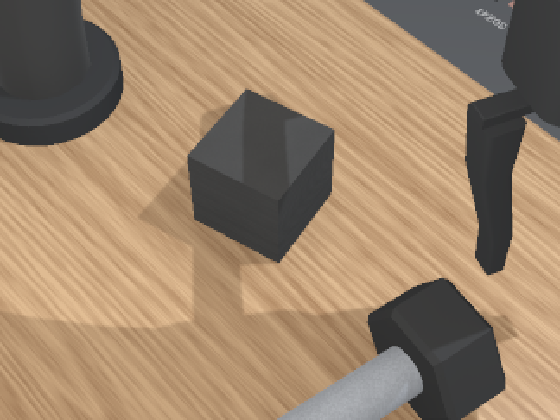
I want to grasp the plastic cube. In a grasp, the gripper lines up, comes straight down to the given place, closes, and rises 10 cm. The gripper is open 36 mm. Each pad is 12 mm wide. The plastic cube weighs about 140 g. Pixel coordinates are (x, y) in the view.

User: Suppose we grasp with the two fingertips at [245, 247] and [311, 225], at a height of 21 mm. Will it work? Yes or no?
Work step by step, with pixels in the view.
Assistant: Way in: clear.
The fingers overlap it by 33 mm from their tips.
They meet a corner or a slope.
That's too steep for friction to hold.
Answer: No
